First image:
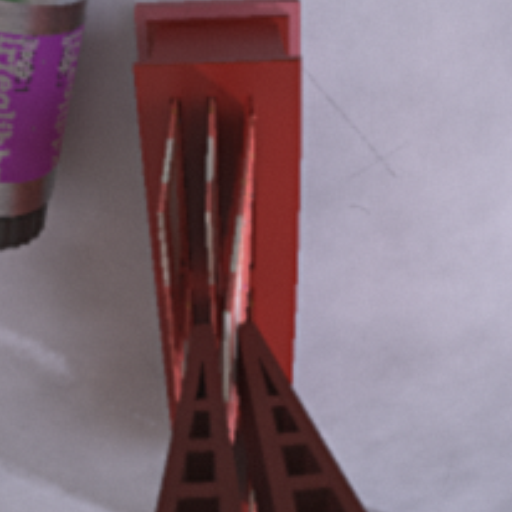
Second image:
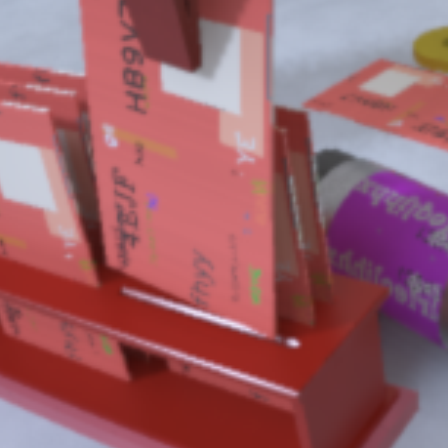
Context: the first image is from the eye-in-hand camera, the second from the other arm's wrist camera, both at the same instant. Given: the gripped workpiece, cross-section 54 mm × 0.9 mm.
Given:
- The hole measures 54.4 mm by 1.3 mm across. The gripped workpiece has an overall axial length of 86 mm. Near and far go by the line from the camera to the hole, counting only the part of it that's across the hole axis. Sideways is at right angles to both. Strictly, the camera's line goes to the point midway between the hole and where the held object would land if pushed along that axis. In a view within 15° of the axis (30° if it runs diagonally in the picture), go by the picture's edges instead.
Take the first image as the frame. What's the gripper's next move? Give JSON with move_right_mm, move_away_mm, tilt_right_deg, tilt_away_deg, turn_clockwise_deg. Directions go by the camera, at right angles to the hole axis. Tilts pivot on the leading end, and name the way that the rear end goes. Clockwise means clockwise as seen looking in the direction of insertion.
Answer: {"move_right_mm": 0.3, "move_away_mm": -4.0, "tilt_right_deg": 4, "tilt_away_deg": 6, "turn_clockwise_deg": -2}
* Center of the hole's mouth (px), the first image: (249, 189)
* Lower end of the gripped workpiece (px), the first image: (249, 209)
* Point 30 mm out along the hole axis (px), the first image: (253, 255)
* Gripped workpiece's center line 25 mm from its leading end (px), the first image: (244, 257)
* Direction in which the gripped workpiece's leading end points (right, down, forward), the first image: [0.14, -0.33, 0.93]
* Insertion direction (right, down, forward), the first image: [0.06, -0.43, 0.90]
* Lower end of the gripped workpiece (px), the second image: (186, 300)
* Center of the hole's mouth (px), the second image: (202, 316)
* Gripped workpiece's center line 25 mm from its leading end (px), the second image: (179, 213)
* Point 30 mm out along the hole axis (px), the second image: (177, 214)
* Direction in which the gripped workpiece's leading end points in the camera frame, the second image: [-0.09, 0.78, 0.62]
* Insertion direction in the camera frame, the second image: [0.04, 0.77, 0.64]
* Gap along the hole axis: 4 mm
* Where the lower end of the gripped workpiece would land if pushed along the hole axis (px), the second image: (190, 312)
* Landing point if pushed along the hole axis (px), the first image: (249, 201)
